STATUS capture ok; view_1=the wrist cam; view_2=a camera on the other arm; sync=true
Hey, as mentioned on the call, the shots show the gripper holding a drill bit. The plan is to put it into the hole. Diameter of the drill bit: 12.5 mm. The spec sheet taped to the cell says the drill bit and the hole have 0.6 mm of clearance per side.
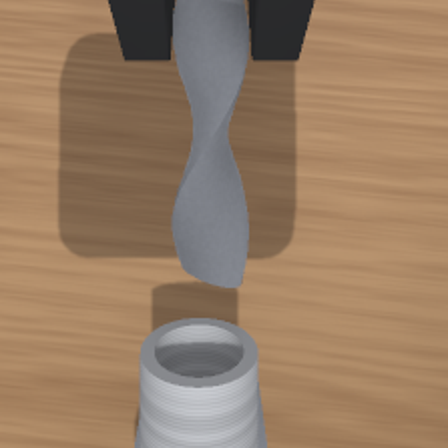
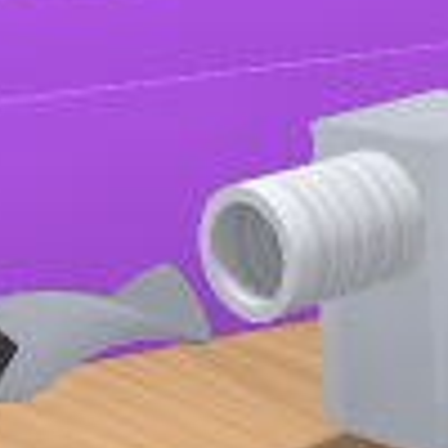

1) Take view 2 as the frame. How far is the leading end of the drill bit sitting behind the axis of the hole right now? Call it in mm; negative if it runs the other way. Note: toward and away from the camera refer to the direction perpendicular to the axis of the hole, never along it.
3.3

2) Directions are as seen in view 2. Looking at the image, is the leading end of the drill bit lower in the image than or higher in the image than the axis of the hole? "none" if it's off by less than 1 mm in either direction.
lower
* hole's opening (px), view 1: (199, 349)
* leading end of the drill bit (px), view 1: (210, 272)
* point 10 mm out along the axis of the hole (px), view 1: (199, 282)
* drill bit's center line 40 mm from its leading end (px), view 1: (210, 26)
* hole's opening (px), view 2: (246, 254)
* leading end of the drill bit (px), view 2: (183, 304)
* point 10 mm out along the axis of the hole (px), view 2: (187, 272)
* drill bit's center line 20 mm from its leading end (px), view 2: (56, 337)
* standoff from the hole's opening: 9.5 mm
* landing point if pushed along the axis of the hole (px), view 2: (239, 286)
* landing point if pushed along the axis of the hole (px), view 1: (210, 332)

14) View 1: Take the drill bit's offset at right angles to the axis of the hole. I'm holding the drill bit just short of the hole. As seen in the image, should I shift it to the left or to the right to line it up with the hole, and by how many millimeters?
To the left, 1.7 mm

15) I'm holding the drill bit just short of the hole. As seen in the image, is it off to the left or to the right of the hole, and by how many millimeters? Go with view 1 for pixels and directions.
To the right, 1.7 mm
